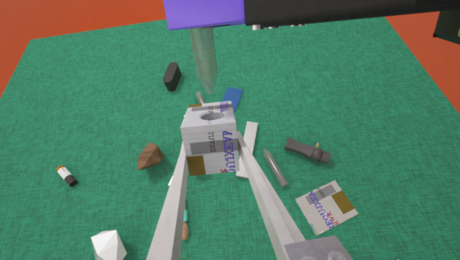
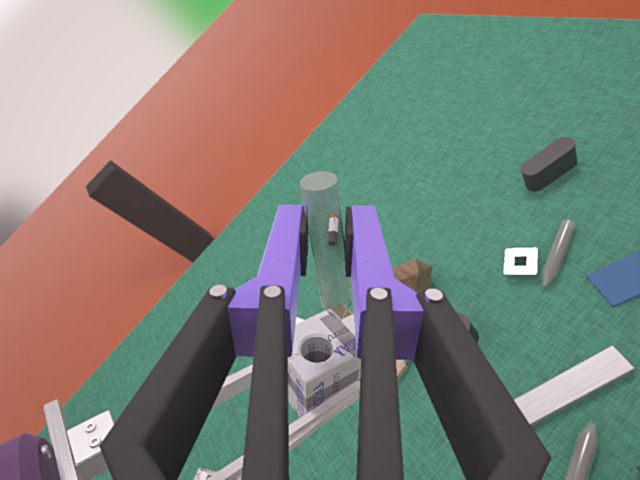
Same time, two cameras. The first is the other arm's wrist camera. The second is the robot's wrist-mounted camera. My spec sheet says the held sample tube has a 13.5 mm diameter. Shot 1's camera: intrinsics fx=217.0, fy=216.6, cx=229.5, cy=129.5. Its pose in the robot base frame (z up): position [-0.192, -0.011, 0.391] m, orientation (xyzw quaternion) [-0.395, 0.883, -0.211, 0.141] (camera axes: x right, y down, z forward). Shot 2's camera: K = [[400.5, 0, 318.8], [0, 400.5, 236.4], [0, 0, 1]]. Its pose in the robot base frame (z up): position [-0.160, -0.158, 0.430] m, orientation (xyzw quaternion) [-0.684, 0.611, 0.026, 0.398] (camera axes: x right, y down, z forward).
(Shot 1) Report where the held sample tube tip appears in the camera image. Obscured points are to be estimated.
(210, 93)
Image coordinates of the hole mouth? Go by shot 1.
(212, 114)
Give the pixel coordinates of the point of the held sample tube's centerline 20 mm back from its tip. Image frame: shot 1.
(205, 63)
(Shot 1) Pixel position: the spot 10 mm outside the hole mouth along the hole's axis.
(211, 99)
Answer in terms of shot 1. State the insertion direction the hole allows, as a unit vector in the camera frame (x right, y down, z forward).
[0.08, 0.91, 0.41]
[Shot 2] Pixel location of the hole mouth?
(316, 347)
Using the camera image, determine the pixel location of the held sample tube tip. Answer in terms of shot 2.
(339, 319)
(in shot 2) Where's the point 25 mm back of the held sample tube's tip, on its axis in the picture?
(333, 281)
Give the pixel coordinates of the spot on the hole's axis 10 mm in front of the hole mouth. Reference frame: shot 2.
(316, 332)
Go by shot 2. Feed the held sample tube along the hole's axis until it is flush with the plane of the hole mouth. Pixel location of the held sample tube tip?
(338, 335)
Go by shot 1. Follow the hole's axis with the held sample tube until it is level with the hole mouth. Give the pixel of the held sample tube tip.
(212, 108)
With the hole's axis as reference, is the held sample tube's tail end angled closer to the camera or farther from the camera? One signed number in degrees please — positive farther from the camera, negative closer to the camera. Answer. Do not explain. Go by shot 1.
-8
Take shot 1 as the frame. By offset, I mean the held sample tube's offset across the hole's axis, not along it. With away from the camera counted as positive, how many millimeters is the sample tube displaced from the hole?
13 mm
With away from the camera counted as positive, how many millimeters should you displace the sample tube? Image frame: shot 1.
-13 mm
